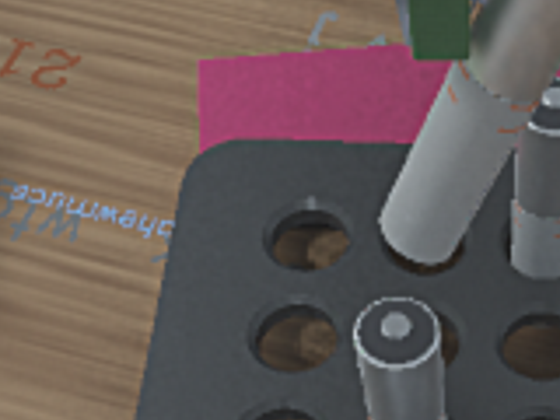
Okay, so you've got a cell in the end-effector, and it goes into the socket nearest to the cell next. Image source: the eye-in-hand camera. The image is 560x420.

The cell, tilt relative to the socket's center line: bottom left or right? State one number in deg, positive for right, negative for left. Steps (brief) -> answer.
Bottom at (416, 233)
30 mm back along its center line: (514, 48)
If it were straight, that would be at (400, 39)
The difference has a component of 115.0 px right
At about 9.27 px/mm, that's 115.0 / 9.27 = 12.4 mm
Its top leans asin(12.4 / 30) = 24° that way, so its bottom points left
So: -24
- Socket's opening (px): (419, 337)
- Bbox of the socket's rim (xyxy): [378, 303, 459, 371]
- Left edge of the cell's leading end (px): (380, 224)
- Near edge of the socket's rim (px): (422, 371)
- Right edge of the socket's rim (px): (459, 333)
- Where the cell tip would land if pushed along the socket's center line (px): (425, 337)
